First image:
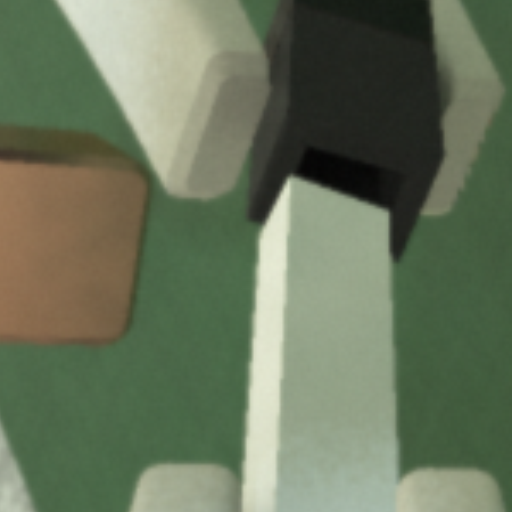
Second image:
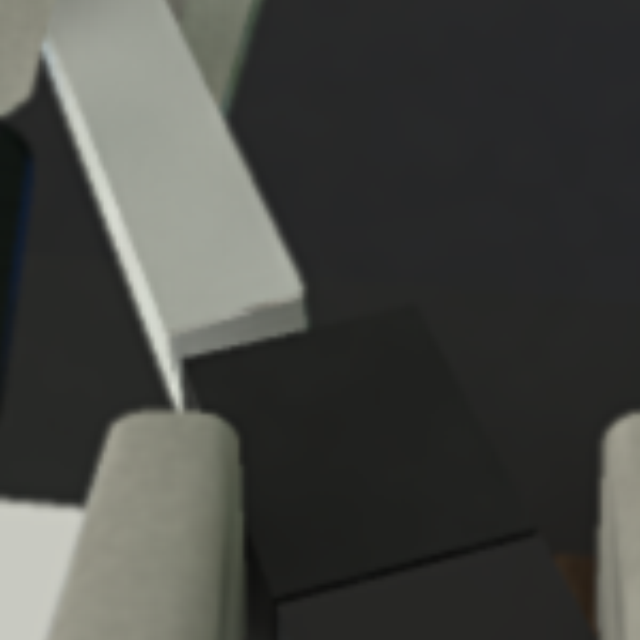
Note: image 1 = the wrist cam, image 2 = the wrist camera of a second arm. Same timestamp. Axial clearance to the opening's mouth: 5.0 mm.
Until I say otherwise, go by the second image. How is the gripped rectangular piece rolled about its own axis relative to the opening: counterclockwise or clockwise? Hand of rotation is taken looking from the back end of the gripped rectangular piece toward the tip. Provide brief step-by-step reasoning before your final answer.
Across its tip, its midline runs from [173, 375] to [310, 333]
Matched to the opening, that would run from [172, 370] to [311, 338]
So it's rolled about 5° clockwise
=> Clockwise
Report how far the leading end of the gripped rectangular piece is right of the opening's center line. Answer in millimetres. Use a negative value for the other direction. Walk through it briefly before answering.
Tip at [242, 354], opening at [300, 404]
Gap along the axis ≈ 5.0 mm
Pushed straight in, it lands at [269, 417]
Its miss has a component of 33.2 px left
Scale that way ≈ 20.26 px/mm
Offset = 33.2 / 20.26 = 1.6 mm
=> -1.6
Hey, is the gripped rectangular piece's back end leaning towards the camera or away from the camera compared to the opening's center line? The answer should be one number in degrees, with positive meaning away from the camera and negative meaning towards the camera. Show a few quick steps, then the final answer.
Tip at [242, 354]
30 mm back along its center line: [114, 52]
If it were straight, that would be at [114, 52]
The difference has a component of 0.0 px towards the camera
At about 13.15 px/mm, that's 0.0 / 13.15 = 0.0 mm
Its back end leans asin(0.0 / 30) = 0° that way
=> 0
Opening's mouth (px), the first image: [344, 191]
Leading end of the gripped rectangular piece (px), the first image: [324, 221]
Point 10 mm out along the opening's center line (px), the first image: [344, 273]
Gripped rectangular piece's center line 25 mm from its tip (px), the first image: [320, 467]
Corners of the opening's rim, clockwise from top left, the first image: [306, 145], [407, 174], [381, 236], [281, 208]
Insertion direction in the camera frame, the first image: [0.02, -0.45, 0.89]
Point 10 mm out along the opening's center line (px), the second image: [246, 283]
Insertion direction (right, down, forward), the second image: [0.33, 0.41, -0.85]
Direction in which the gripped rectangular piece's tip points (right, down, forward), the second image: [0.33, 0.41, -0.85]
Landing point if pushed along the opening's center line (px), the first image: [324, 181]
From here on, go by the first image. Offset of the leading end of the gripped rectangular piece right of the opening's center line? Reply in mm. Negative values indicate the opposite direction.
-1.4
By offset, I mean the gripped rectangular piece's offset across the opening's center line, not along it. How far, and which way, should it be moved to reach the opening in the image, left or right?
1.4 mm right
